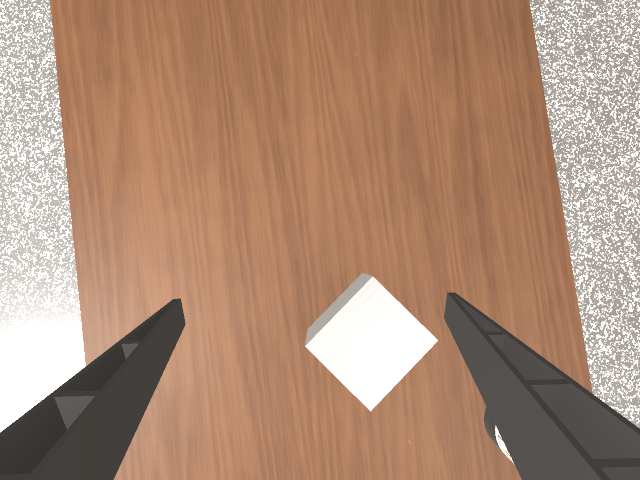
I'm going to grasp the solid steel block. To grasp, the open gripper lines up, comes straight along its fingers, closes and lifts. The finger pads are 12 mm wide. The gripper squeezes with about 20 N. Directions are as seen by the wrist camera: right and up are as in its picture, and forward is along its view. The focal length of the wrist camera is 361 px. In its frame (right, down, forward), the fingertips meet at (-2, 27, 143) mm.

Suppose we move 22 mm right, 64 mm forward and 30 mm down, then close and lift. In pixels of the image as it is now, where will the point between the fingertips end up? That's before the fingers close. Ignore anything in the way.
(354, 338)

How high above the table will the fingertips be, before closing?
30 mm

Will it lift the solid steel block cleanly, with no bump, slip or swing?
Yes.
